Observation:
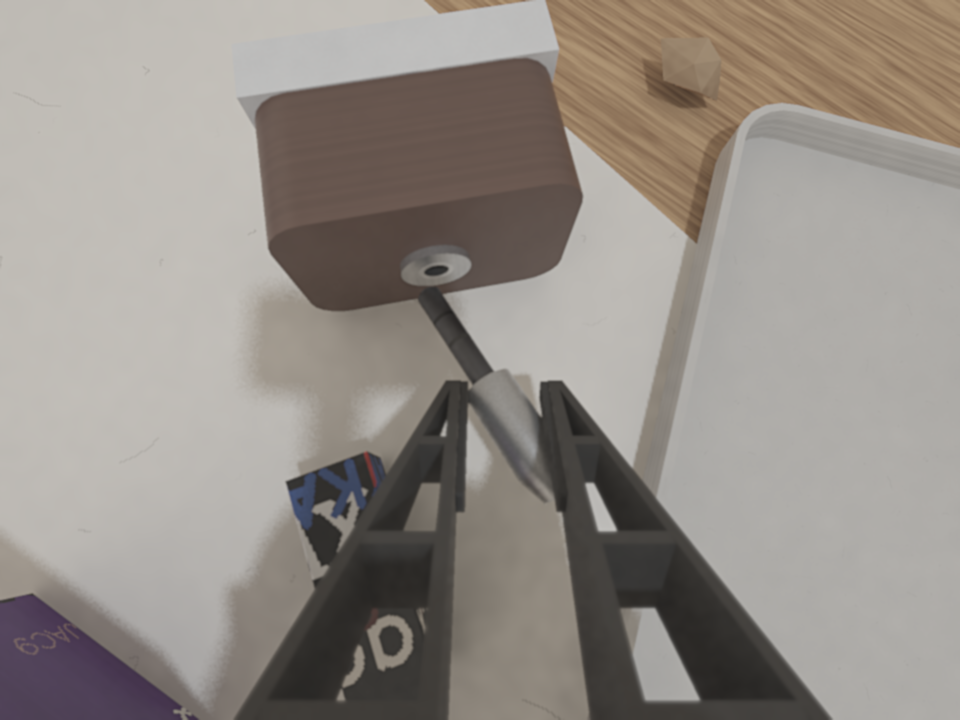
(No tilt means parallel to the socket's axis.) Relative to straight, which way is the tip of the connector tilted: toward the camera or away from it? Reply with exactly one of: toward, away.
away
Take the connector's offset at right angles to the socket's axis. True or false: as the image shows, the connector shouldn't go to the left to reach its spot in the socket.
True
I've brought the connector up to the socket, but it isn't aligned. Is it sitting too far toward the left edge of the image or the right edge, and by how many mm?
The left edge, 3.5 mm
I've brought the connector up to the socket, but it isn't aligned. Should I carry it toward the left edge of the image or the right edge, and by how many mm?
The right edge, 3.5 mm
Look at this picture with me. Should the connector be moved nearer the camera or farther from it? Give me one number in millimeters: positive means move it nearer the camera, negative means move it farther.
+2.9 mm
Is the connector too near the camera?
No
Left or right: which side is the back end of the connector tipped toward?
Right
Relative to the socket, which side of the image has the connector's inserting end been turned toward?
Left
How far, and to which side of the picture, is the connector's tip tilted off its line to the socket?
20° to the left
